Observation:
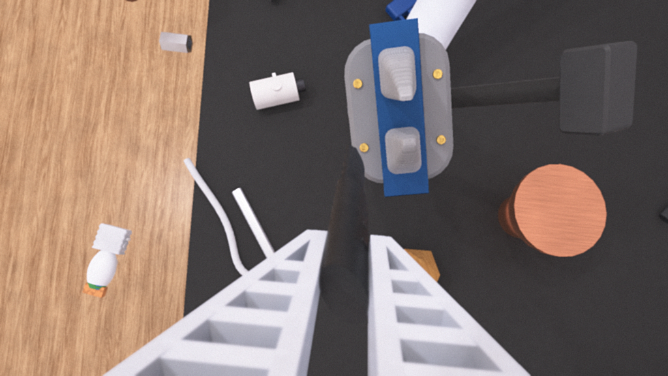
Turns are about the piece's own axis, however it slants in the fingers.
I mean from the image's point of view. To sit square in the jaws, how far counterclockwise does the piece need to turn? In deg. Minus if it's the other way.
-29

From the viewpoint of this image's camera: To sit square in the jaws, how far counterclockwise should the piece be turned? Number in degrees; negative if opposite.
-29

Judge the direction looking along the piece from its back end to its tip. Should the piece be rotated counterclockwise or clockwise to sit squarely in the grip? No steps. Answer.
clockwise

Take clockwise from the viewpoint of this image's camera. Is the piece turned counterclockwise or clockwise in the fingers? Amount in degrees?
counterclockwise, 29°

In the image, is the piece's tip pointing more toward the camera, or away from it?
away
